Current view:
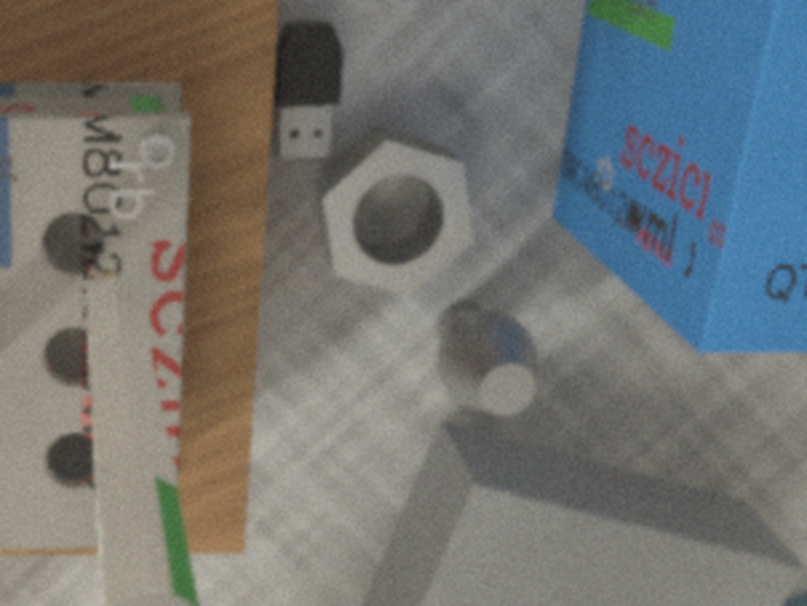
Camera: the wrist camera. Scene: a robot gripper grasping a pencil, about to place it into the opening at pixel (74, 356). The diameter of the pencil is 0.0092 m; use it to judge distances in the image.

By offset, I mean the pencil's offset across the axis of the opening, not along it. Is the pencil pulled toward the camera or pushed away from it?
pulled
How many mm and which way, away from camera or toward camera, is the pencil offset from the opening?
20.0 mm toward the camera.
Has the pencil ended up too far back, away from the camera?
No
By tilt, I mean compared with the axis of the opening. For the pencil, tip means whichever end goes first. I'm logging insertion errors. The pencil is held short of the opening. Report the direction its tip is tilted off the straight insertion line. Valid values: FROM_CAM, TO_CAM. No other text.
FROM_CAM
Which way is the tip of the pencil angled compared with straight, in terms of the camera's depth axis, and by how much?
Away from the camera, 4°
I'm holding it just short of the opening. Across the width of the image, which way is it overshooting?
To the right.
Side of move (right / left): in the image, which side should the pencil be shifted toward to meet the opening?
Left
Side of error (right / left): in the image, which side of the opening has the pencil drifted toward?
Right
